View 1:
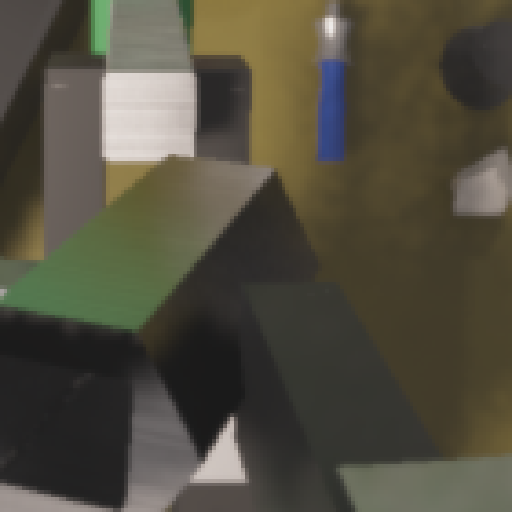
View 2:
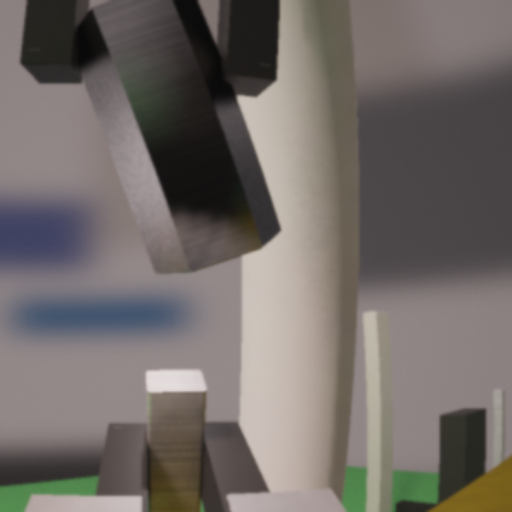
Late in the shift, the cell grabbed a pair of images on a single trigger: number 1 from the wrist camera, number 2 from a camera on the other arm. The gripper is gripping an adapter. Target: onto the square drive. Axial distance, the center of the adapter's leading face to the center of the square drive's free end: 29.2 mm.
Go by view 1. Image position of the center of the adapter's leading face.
(216, 249)
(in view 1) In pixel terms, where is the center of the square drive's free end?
(149, 117)
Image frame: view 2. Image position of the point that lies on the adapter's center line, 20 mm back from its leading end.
(184, 153)
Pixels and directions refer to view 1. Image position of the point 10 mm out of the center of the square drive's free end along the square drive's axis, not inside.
(151, 136)
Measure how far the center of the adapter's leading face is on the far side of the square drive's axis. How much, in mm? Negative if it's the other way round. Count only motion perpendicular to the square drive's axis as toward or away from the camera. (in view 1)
9.8
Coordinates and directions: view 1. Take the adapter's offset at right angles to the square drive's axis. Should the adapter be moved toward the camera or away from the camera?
toward the camera
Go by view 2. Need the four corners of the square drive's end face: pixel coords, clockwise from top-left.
(146, 370), (200, 370), (207, 390), (146, 391)
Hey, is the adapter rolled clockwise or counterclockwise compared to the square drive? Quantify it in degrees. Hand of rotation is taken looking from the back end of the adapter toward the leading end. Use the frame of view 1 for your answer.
2 degrees clockwise
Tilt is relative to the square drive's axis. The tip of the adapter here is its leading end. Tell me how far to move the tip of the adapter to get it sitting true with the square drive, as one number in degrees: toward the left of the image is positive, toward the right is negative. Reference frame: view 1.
19°
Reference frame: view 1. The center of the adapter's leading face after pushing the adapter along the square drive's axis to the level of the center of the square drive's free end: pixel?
(202, 177)
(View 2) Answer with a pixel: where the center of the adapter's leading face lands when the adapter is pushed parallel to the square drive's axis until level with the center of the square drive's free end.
(214, 395)
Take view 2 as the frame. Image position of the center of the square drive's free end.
(175, 380)
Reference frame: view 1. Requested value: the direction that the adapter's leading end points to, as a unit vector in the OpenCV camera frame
[0.40, -0.20, 0.89]
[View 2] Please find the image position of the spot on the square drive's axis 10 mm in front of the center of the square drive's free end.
(175, 337)
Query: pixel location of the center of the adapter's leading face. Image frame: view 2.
(219, 252)
